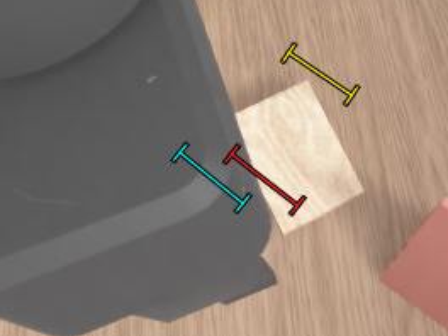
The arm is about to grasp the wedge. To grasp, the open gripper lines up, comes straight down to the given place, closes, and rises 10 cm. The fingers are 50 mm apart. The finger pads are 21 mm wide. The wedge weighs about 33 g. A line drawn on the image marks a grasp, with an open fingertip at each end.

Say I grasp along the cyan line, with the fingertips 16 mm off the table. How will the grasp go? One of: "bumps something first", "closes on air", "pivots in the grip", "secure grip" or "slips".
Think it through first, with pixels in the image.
Open fingertips: [180, 152] and [242, 203]
Way in: clear.
Between the pads: nothing. They close 5 mm to the side of it.
Answer: closes on air
